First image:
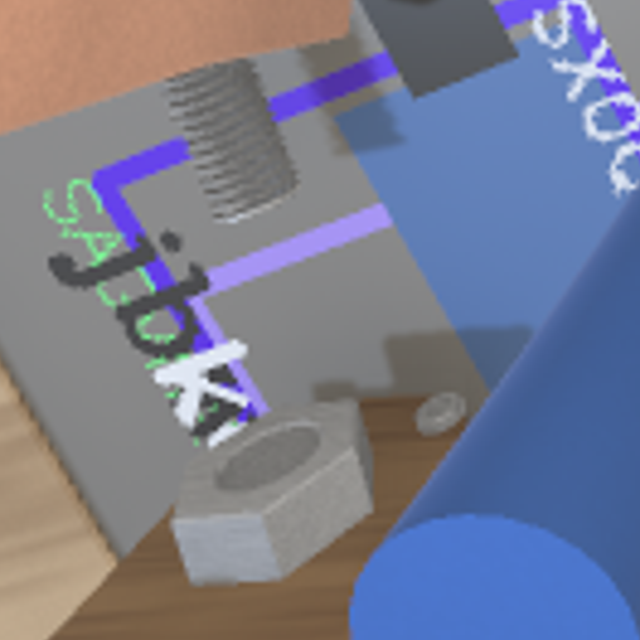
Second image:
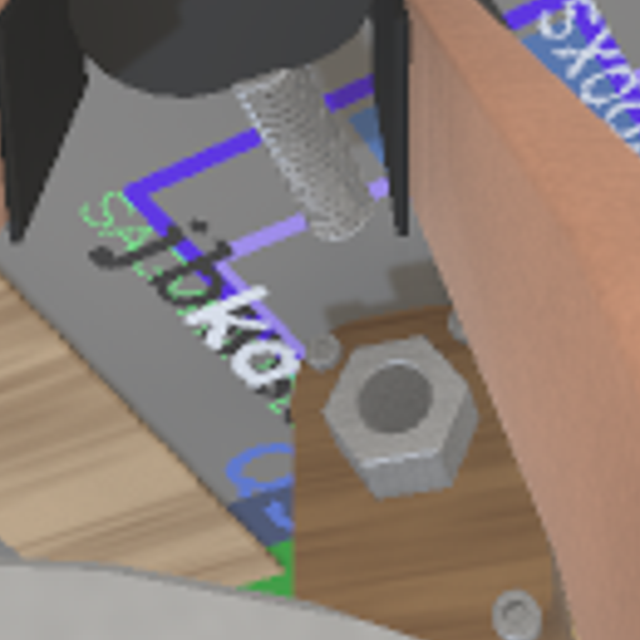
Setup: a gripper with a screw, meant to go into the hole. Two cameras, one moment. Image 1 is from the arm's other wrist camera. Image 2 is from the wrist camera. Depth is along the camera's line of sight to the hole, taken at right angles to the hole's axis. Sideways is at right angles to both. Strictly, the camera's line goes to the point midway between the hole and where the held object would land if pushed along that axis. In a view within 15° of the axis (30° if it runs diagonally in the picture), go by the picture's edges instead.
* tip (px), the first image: (258, 202)
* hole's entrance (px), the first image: (269, 455)
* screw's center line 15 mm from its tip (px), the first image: (213, 89)
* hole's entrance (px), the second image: (393, 396)
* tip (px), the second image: (341, 213)
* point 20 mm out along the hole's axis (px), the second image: (360, 306)
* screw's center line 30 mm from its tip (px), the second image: (257, 53)
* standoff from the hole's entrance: 27 mm
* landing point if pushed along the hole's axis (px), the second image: (387, 337)
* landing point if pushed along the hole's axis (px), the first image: (317, 398)
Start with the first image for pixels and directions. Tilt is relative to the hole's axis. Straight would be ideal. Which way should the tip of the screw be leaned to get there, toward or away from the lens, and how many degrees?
Away from the lens, 5°
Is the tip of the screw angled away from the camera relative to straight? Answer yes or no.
no
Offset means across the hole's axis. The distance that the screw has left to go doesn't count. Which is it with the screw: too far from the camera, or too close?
Too far from the camera, 8 mm.
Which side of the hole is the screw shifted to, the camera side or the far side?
The far side, 8 mm.
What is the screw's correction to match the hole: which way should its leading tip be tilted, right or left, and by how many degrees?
Left, 4 degrees
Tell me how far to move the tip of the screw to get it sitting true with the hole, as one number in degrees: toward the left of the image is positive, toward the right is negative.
4°
